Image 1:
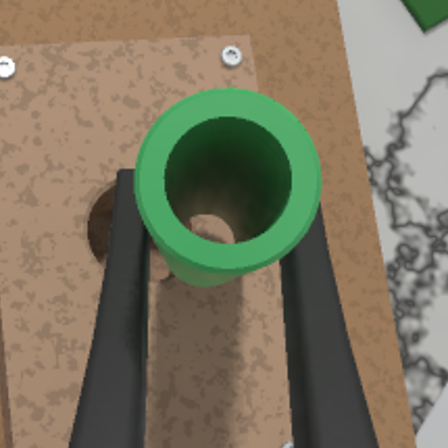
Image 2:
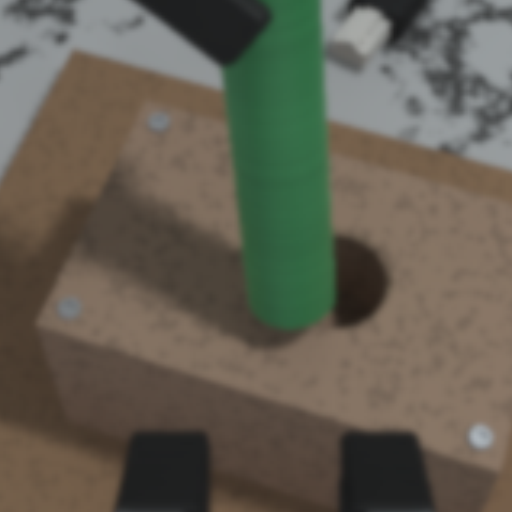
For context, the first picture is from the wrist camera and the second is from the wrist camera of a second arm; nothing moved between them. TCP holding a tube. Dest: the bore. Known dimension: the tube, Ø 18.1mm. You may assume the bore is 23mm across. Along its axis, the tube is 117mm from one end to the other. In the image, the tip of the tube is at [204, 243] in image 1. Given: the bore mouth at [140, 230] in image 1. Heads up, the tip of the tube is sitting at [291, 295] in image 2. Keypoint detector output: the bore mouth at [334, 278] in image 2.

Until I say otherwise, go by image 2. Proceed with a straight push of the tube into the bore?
Not yet. Swing the tube's rear end 5° right and 14° closer to the camera, pivoting on its tip. Shift the tube 8.7 mm right and 9.6 mm farther from the camera. Then slide it straight in.
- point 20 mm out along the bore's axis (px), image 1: [156, 206]
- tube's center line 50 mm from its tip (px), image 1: [210, 227]
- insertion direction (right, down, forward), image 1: [-0.19, 0.25, 0.95]
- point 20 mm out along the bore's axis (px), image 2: [339, 231]
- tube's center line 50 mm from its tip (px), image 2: [276, 109]
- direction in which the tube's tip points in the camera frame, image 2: [0.06, 0.73, 0.68]
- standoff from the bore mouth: 8.8 mm
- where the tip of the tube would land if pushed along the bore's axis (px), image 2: [290, 315]
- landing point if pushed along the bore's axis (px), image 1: [196, 252]

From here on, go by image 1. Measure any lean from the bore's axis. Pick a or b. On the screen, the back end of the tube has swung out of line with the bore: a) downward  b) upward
a

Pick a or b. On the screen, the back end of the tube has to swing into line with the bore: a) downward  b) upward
b

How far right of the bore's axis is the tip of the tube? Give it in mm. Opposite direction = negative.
12.2

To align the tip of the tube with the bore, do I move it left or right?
left
